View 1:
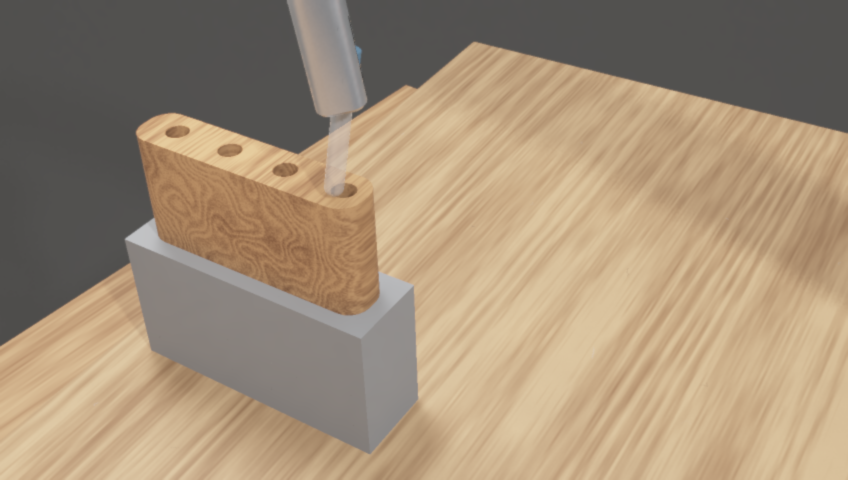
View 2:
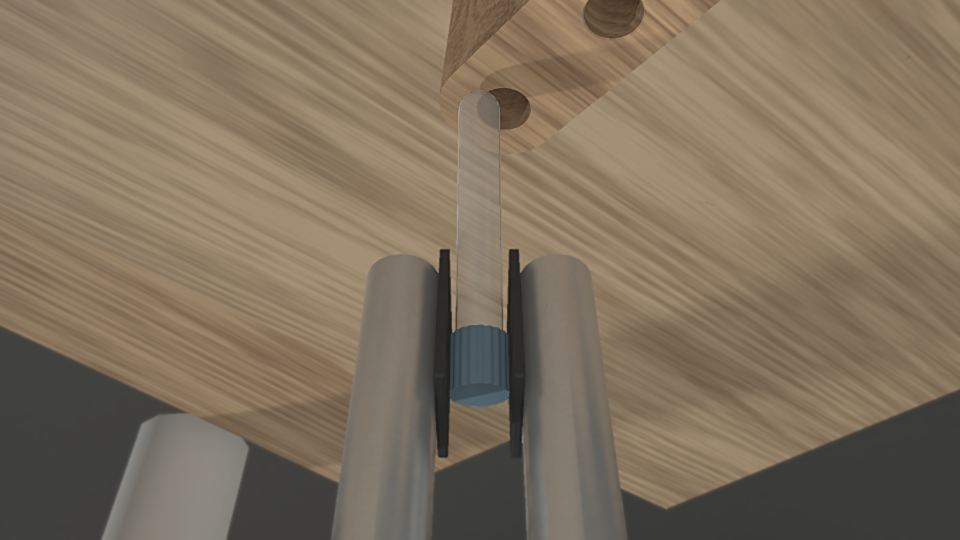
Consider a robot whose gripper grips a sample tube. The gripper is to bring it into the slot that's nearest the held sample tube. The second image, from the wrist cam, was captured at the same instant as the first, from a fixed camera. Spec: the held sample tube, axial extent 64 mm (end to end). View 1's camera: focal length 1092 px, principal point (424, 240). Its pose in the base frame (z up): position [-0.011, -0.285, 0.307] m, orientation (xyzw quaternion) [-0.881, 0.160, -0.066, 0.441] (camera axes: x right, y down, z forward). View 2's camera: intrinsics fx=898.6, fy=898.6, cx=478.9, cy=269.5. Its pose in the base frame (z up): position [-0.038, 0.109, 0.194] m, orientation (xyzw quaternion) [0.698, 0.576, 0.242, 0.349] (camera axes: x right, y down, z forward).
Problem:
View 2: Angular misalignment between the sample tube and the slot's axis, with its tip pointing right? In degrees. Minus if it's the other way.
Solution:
-4.2

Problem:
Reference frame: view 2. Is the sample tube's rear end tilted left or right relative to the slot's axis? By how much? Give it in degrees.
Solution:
Right, 4.2 degrees

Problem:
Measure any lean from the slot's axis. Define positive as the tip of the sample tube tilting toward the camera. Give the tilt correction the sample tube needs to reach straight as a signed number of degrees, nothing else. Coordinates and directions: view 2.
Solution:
-9.3

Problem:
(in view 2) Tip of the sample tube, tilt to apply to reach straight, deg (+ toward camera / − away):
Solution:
-9.3°

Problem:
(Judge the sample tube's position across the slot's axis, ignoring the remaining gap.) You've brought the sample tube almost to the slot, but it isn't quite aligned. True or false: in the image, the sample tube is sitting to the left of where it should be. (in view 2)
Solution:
True

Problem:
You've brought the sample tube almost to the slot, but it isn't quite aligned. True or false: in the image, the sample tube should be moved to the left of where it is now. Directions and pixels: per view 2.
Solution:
False

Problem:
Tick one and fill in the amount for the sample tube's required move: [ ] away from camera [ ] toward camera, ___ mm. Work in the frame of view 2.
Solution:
Away from camera, 4 mm

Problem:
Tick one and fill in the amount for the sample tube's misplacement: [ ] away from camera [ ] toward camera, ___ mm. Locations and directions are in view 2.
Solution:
Toward camera, 4 mm

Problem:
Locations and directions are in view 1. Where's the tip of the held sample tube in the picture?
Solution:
(333, 195)

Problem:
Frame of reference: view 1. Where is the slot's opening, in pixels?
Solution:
(344, 190)

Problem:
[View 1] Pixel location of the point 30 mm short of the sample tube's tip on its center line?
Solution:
(339, 129)

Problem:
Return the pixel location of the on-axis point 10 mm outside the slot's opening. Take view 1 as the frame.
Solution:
(342, 169)

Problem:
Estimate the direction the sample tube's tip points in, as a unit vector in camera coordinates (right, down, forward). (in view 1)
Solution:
[-0.13, 0.84, 0.53]

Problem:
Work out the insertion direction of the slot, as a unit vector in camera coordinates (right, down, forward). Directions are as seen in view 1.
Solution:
[0.02, 0.80, 0.60]

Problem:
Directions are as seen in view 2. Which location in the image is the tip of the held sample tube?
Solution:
(479, 95)

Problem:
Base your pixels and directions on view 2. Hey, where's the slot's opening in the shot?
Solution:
(503, 110)

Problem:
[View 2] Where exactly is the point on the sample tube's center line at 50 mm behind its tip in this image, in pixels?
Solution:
(479, 319)

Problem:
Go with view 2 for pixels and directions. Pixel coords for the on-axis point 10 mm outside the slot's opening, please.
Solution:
(501, 143)

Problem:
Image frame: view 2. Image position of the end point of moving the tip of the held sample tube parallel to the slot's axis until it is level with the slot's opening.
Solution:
(479, 90)

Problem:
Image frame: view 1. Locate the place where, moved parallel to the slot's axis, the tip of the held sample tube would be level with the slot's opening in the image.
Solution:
(333, 197)
